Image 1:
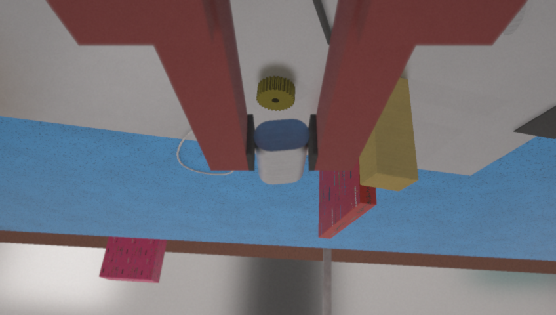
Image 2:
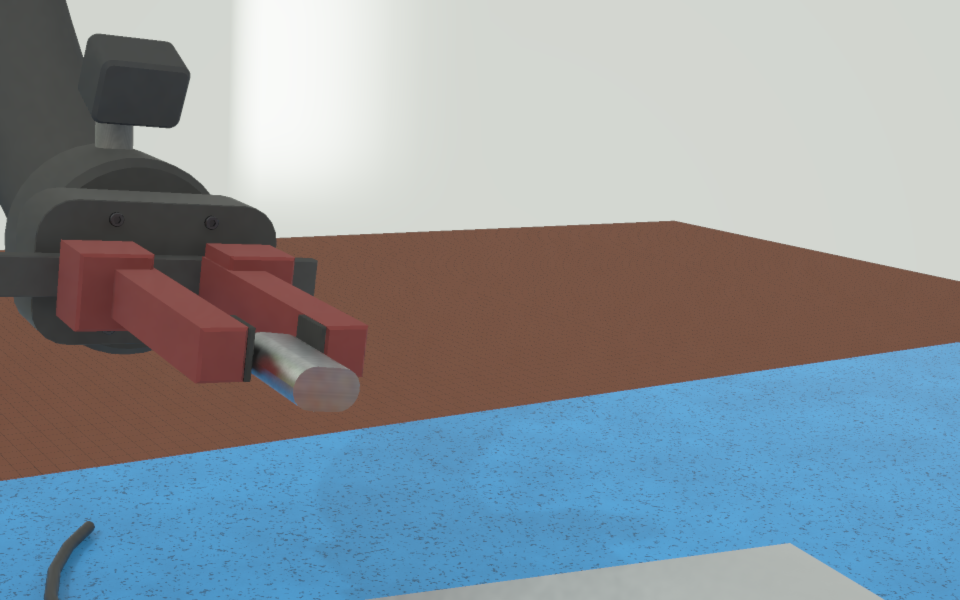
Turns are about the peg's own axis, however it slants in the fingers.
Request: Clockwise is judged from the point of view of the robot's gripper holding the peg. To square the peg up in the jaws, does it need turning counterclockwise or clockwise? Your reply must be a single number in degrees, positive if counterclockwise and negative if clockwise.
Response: -5
